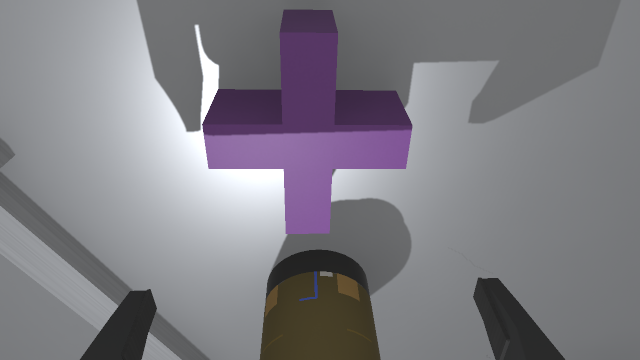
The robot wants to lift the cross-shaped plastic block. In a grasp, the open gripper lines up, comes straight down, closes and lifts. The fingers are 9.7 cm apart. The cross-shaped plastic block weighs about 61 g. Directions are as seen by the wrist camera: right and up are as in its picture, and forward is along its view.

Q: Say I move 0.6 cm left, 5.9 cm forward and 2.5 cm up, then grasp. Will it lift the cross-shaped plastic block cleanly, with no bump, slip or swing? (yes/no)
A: yes
